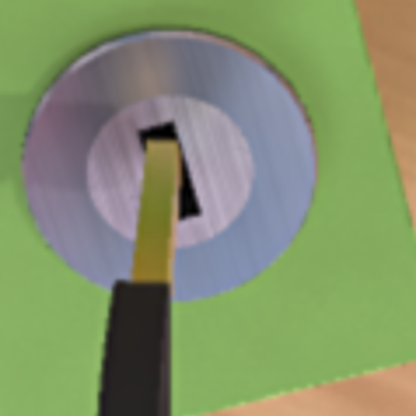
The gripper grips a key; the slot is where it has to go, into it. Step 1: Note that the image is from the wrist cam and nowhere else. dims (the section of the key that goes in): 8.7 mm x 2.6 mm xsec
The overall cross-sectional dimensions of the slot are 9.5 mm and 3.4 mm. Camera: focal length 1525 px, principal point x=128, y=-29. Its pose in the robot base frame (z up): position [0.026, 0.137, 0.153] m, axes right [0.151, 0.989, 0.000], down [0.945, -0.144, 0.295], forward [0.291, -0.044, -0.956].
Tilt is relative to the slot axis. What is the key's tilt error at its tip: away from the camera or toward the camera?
The tip is off by 8° toward the camera.

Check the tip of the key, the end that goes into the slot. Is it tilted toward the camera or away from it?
Toward the camera

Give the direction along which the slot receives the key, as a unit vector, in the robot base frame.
[0.00, 0.00, -1.00]

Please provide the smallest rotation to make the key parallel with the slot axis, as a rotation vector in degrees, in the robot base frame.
[-5, -7, 0]

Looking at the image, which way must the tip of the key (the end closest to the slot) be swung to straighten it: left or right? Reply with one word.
left

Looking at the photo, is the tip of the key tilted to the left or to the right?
To the right.

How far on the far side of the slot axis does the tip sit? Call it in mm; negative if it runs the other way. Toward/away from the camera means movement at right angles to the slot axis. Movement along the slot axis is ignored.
-1.8

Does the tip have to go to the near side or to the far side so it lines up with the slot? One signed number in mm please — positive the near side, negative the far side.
-1.8

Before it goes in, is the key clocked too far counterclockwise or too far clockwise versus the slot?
clockwise

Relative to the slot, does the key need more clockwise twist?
No.

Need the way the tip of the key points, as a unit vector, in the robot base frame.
[-0.12, 0.09, -0.99]

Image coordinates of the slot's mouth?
x=170, y=172

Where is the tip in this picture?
x=164, y=166

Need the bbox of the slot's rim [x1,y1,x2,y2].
[136, 120, 202, 224]

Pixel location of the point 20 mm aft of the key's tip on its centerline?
x=150, y=309

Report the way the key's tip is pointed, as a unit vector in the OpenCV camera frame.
[0.07, -0.42, 0.90]

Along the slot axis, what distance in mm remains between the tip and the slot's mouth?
2.5 mm

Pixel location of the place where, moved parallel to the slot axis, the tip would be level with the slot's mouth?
x=163, y=154

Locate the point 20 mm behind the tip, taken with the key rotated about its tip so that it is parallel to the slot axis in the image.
x=170, y=278
